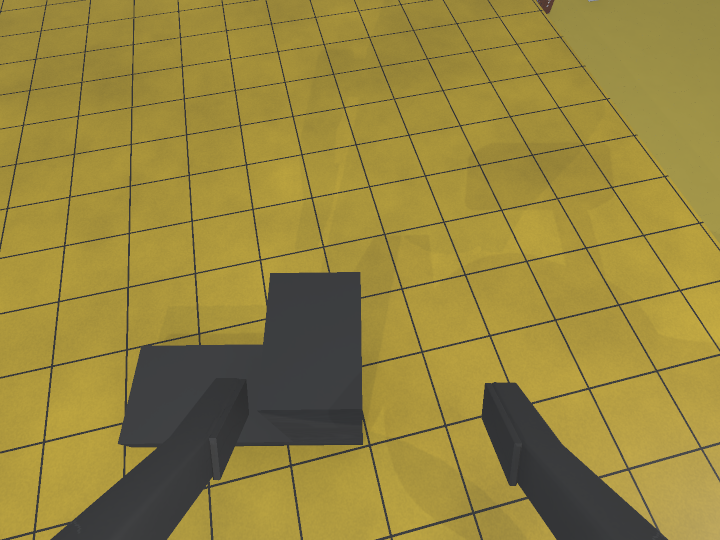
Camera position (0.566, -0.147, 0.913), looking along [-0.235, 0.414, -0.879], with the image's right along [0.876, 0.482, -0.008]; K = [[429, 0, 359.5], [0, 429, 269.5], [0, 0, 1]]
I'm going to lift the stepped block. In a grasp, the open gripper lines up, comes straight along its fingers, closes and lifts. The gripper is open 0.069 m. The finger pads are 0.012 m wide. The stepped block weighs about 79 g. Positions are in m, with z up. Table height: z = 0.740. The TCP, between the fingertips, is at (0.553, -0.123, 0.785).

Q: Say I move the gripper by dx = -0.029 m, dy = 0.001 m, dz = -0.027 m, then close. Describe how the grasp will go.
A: It's held firmly, and lifts cleanly.

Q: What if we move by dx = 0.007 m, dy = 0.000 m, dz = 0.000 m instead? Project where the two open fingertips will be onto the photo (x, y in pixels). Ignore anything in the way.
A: (268, 408) and (506, 412)

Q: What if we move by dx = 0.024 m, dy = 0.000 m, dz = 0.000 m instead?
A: (316, 437) and (562, 441)

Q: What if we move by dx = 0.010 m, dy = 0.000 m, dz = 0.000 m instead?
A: (276, 413) and (515, 417)

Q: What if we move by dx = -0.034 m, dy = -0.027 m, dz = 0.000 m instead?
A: (98, 421) and (337, 425)
